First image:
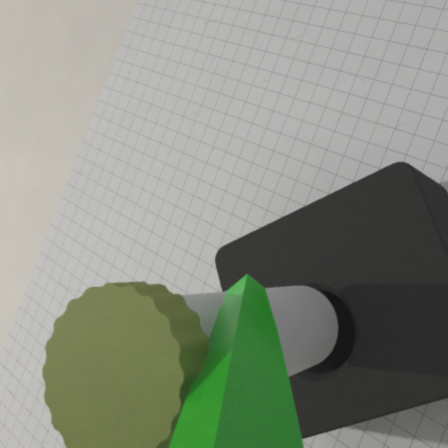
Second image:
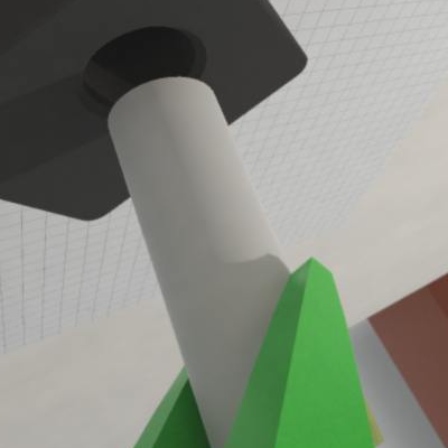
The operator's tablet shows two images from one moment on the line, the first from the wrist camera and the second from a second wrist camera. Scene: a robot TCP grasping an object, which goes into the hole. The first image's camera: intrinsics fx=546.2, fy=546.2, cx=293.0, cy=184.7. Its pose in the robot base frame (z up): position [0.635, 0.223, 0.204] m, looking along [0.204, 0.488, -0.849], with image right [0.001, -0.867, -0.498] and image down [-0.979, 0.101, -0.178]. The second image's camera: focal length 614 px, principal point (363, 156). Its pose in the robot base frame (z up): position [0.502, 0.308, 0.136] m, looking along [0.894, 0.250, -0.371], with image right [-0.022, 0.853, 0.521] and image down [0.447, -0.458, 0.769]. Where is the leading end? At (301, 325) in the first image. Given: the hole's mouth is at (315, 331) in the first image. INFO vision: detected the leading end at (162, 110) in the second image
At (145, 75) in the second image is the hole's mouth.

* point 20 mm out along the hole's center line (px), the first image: (283, 334)
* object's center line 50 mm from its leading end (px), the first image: (216, 347)
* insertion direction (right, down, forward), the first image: [0.50, 0.18, 0.85]
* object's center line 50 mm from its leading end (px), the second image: (235, 302)
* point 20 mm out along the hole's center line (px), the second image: (179, 139)
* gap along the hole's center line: 10 mm
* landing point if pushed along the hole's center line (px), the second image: (146, 80)
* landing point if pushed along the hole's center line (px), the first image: (315, 324)
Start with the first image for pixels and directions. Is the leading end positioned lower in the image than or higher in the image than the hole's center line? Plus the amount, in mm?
higher, 2 mm
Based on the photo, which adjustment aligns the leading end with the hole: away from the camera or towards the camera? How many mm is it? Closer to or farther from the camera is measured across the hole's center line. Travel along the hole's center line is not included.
away, 1 mm
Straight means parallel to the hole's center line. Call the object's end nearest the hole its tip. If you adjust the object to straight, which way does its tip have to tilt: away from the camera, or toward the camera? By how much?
Toward the camera, 5.6 degrees
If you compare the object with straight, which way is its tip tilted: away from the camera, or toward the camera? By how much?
Away from the camera, 5.6 degrees
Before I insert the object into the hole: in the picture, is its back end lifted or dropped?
Dropped
